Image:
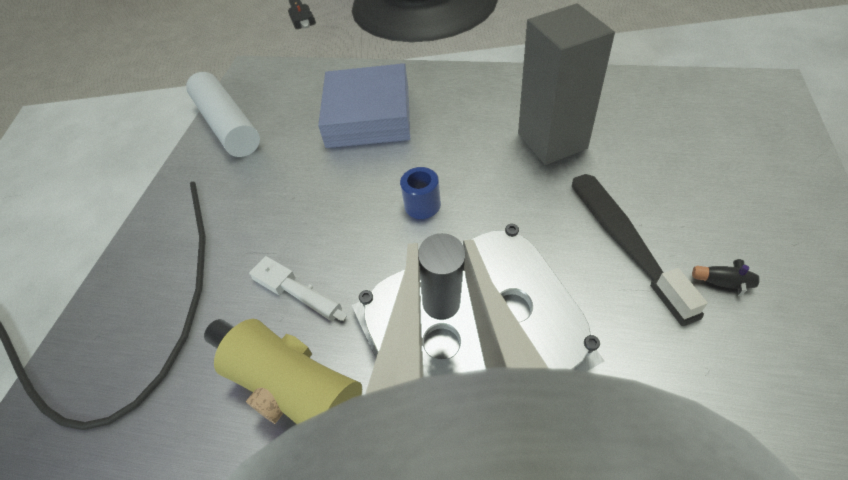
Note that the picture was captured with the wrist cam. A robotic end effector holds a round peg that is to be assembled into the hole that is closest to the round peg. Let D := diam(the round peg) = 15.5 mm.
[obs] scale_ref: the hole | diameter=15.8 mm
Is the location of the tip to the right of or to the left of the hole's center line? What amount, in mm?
0.1 mm left

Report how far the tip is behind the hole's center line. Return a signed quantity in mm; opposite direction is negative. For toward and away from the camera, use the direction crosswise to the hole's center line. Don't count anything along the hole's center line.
6.6

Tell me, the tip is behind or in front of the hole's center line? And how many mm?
6.6 mm behind

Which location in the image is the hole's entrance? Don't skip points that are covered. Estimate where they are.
(441, 341)

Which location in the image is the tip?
(441, 302)

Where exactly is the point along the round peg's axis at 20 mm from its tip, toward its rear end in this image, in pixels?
(441, 279)

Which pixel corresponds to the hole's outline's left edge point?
(423, 341)

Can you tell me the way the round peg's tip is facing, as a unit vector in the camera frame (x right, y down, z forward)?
[0.03, 0.52, 0.86]

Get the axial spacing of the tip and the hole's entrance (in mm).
27.0

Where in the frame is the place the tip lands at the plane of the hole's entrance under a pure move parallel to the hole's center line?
(441, 326)

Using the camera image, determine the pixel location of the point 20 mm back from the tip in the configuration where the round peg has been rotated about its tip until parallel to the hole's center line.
(441, 279)

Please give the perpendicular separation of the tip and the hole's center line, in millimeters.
6.6
